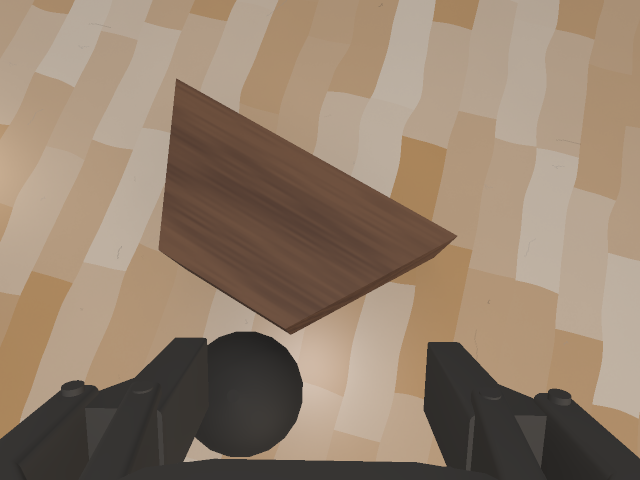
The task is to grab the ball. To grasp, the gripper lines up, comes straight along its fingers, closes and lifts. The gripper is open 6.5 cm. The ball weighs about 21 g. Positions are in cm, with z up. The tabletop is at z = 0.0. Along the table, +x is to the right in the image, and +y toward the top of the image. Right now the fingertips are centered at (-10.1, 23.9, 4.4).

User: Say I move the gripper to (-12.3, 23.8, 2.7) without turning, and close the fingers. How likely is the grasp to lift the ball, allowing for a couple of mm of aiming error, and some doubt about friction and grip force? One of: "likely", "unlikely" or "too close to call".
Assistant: likely

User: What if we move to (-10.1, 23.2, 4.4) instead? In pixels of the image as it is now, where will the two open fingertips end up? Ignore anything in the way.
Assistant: (206, 395) and (426, 399)

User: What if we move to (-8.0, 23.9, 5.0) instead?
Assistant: (276, 373) and (504, 377)
